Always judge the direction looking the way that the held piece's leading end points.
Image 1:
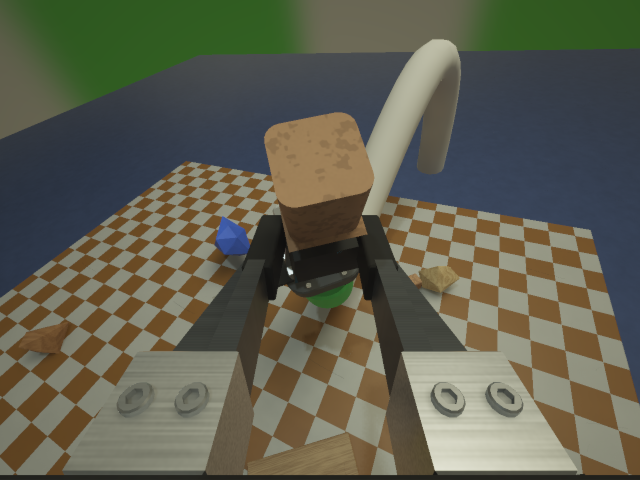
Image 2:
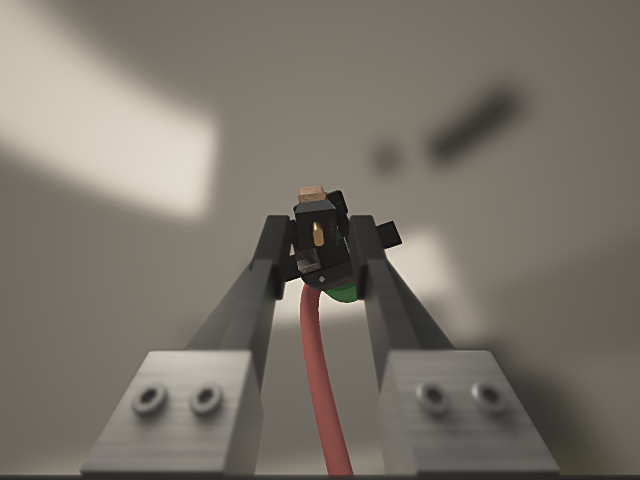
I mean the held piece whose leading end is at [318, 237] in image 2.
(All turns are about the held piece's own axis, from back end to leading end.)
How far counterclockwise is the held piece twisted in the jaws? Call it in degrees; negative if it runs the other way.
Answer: 13.7

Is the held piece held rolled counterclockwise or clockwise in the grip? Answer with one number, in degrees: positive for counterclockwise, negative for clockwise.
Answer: 13.7
